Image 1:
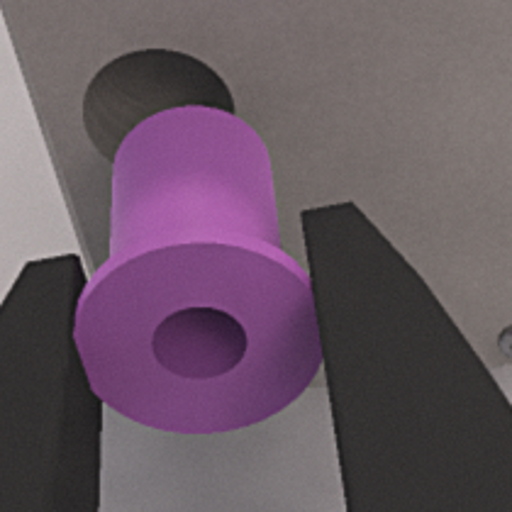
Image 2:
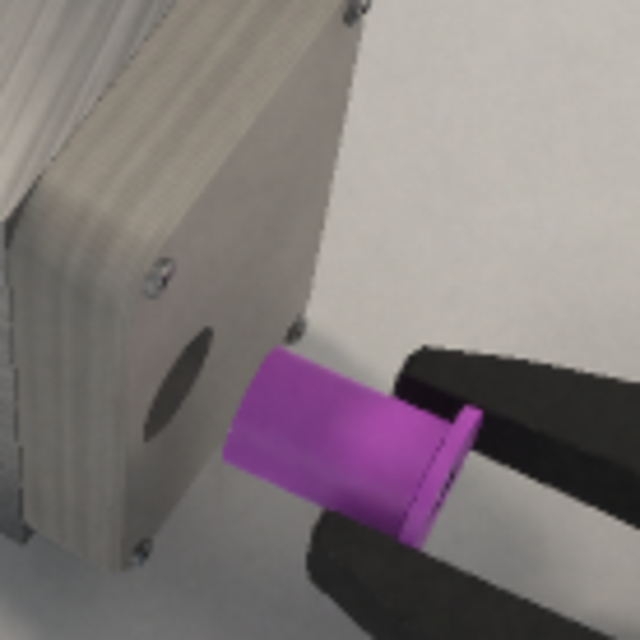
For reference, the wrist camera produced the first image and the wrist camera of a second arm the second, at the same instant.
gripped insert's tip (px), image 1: [191, 174]
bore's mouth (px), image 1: [158, 115]
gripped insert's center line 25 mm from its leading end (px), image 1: [199, 337]
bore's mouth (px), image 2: [177, 384]
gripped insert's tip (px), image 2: [251, 404]
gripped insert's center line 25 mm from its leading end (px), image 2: [437, 489]
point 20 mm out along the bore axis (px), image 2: [319, 463]
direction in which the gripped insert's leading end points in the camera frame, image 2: [-0.87, -0.43, 0.23]
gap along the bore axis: 9 mm
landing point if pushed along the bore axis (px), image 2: [192, 371]
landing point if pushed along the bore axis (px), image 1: [195, 126]
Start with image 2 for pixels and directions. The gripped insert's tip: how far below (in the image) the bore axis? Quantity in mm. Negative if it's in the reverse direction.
-2
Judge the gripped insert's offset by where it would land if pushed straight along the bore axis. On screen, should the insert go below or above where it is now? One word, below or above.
below
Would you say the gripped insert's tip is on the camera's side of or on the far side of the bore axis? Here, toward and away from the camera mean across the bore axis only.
far side
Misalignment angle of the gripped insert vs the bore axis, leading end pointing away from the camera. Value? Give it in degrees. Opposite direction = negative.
-1
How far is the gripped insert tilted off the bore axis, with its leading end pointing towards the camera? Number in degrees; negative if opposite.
1
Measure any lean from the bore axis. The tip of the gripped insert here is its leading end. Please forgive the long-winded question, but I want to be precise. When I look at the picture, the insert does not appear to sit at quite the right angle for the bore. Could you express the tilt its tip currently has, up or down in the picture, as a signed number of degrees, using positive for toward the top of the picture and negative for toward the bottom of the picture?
-5°
